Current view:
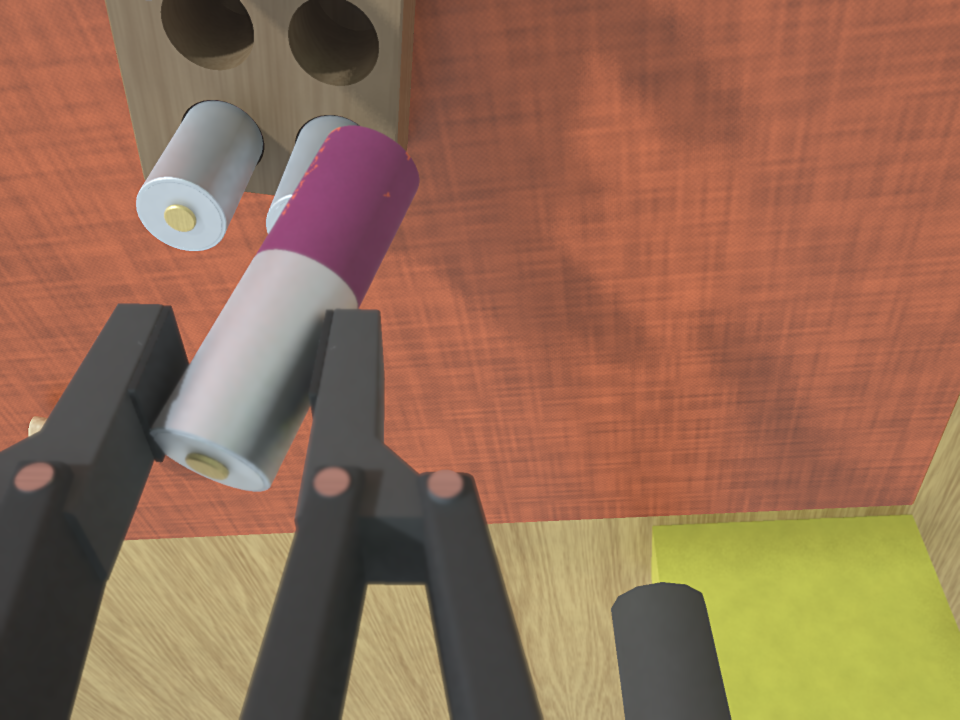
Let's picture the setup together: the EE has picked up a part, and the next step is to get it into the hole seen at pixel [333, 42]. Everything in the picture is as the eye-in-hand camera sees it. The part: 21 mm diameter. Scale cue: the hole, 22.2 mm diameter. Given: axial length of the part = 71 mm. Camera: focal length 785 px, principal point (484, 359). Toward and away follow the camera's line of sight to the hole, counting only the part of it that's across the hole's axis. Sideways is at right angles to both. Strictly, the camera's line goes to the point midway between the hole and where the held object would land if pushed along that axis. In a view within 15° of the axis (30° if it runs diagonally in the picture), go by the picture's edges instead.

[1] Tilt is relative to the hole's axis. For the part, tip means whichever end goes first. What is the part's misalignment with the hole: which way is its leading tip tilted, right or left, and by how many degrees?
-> Right, 9 degrees

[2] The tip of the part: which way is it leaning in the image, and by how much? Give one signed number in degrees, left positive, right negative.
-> -9°
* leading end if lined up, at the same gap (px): (293, 141)
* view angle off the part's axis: 52°
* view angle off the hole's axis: 26°
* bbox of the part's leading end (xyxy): [325, 124, 419, 201]
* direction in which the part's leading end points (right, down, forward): [0.31, -0.82, 0.49]
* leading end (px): (372, 164)

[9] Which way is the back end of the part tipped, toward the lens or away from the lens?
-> Away from the lens

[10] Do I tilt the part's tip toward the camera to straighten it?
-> No.
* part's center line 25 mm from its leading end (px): (322, 255)
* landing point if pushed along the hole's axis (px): (398, 63)
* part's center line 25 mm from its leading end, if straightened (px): (353, 237)
